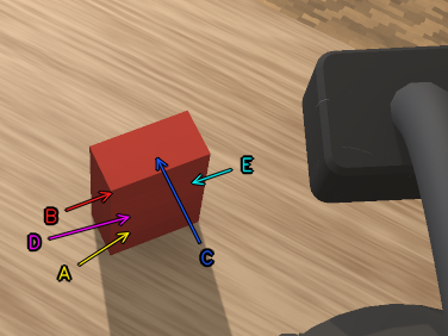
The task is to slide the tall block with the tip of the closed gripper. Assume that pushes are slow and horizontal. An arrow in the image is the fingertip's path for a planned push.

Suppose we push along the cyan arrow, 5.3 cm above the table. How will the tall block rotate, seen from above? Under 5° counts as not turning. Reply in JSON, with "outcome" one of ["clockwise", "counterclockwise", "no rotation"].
{"outcome": "clockwise"}
